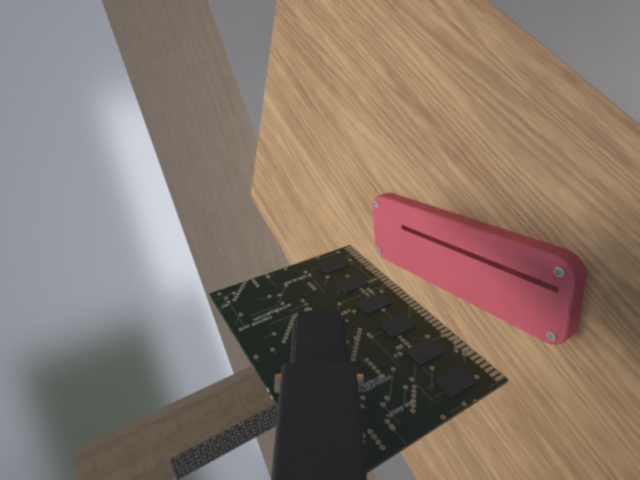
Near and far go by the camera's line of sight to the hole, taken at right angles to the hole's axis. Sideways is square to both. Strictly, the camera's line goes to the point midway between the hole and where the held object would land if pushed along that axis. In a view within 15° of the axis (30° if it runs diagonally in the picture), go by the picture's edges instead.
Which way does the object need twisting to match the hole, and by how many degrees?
Counterclockwise, 12.1°

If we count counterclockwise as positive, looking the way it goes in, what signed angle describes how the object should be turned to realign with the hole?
12.1°

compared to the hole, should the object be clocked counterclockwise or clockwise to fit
counterclockwise

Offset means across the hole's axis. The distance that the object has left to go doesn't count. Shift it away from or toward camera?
Away

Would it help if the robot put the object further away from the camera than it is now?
Yes

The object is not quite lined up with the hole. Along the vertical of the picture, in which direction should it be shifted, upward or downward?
Upward

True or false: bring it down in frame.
False

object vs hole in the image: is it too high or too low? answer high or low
low
